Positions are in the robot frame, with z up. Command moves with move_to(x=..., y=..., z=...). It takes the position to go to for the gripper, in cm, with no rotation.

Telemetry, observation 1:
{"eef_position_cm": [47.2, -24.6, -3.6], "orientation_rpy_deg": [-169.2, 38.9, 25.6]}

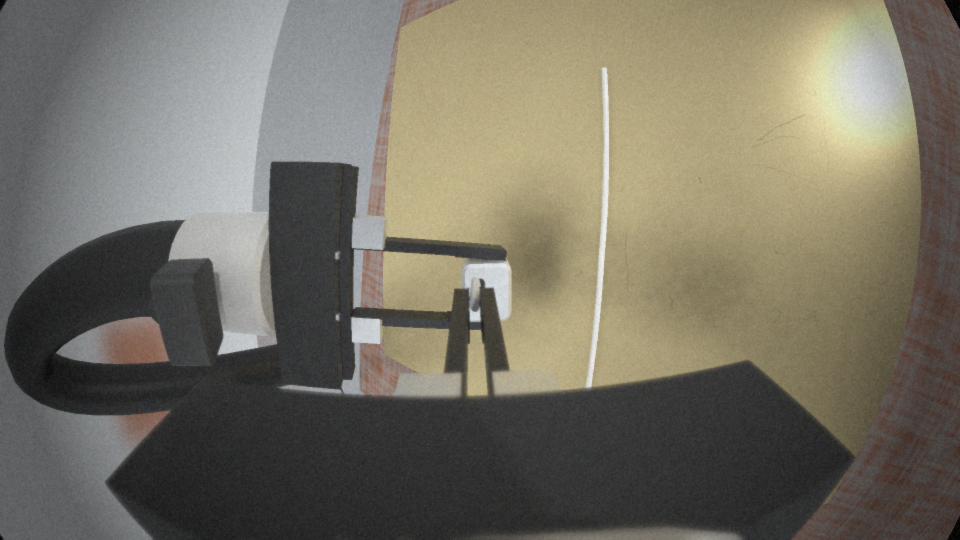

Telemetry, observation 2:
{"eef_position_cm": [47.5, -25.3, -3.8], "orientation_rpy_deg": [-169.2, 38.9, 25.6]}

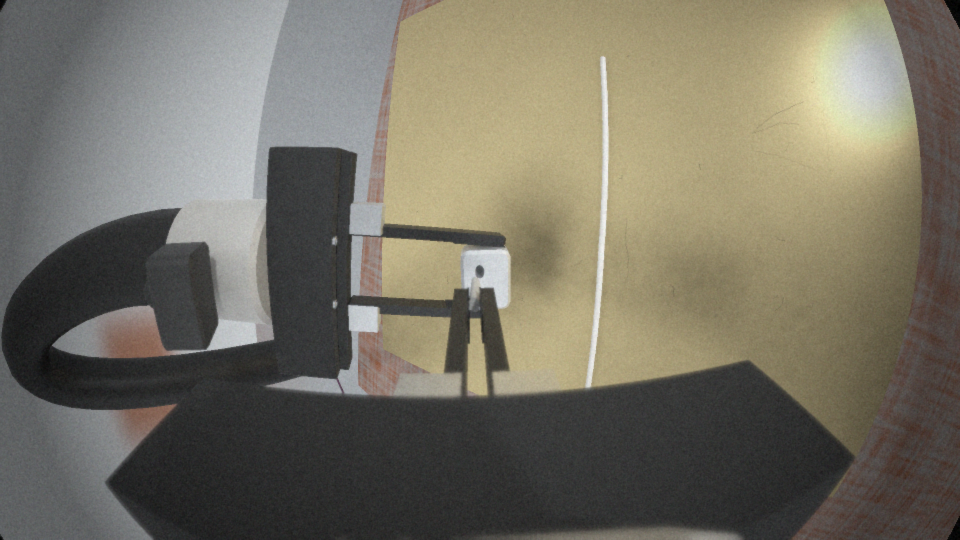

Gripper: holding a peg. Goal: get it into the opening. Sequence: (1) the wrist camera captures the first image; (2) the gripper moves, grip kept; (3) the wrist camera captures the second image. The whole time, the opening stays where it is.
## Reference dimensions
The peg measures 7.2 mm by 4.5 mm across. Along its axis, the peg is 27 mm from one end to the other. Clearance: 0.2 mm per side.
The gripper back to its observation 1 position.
move_to(x=47.2, y=-24.6, z=-3.6)
